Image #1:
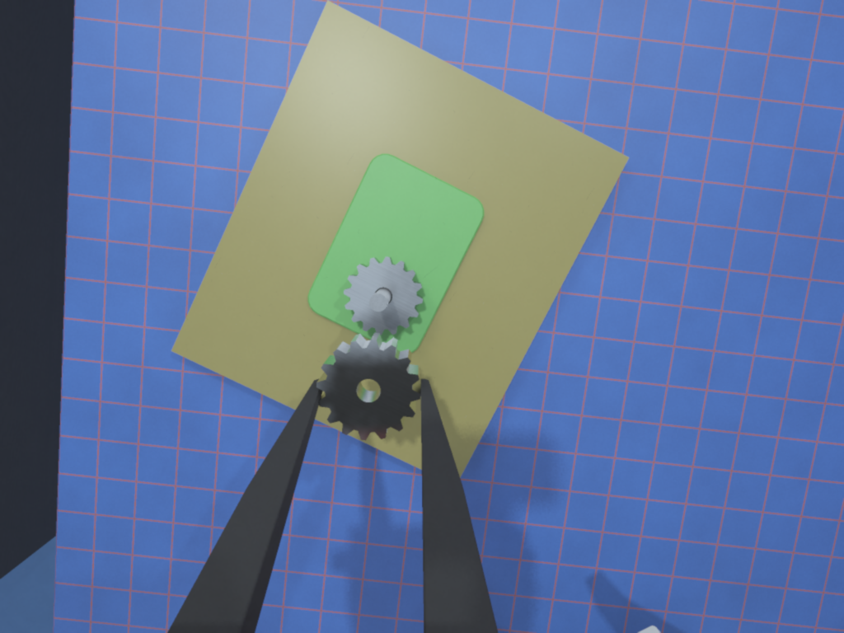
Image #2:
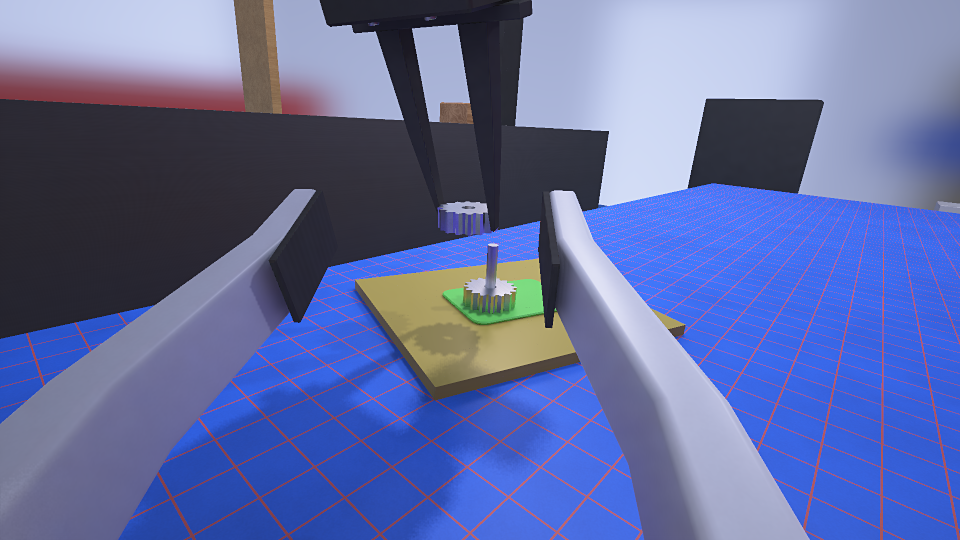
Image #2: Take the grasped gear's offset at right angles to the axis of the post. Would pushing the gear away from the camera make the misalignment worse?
No
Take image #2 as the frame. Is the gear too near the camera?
Yes
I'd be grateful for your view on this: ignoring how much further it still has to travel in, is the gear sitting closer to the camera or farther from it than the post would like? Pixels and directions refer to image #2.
closer
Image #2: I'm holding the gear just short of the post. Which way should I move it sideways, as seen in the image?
Right.
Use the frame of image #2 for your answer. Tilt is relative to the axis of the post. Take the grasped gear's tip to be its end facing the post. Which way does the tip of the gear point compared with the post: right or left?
Right
